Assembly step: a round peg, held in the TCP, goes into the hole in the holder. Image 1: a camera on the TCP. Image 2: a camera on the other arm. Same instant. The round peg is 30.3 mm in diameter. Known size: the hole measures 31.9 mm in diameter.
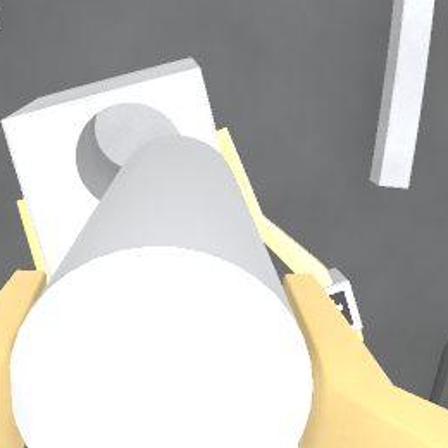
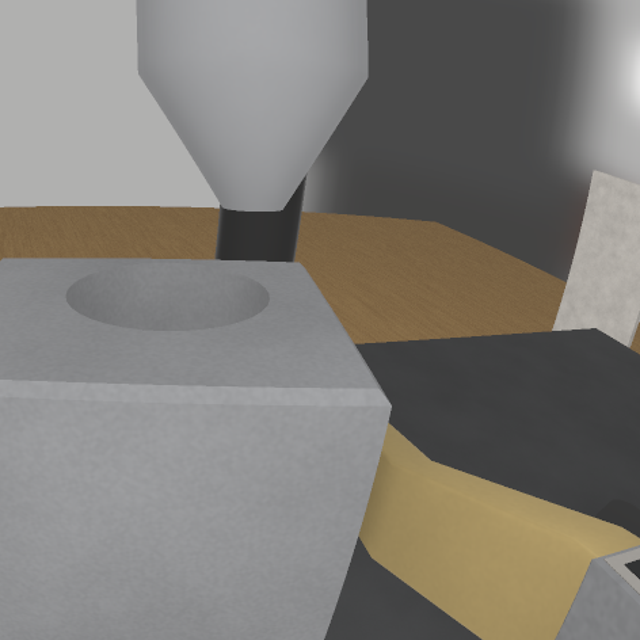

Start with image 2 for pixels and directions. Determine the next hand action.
Tilt the round peg's rear end 4° to the near side, pivoting on its tip. Move the round peg 12.0 mm left and 7.5 mm to the far side. Then push it straight in.

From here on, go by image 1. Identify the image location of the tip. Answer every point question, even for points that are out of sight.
(177, 184)

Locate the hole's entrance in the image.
(130, 157)

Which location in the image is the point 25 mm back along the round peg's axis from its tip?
(175, 202)

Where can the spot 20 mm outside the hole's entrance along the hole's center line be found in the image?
(126, 170)

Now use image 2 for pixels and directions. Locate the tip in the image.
(252, 207)

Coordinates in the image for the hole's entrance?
(167, 291)

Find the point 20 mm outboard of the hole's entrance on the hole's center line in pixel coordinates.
(168, 163)

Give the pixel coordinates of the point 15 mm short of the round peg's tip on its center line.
(253, 97)

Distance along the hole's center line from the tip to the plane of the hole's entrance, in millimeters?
15.0 mm

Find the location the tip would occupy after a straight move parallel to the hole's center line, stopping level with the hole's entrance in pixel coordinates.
(247, 311)

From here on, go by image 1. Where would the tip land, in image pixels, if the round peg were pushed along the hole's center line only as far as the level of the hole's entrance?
(176, 173)

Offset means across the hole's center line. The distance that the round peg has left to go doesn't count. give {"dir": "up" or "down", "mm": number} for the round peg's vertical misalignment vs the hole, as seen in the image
{"dir": "down", "mm": 4.7}
